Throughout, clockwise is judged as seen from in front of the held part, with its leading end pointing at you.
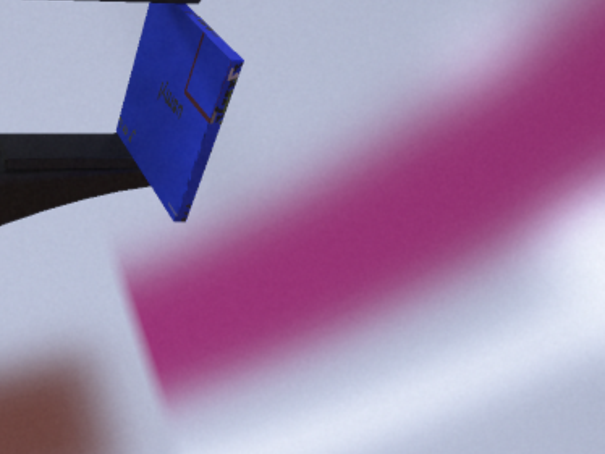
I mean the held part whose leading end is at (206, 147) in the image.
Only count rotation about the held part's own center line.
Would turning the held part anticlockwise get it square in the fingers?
Yes

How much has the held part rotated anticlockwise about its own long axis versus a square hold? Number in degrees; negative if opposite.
-4.7
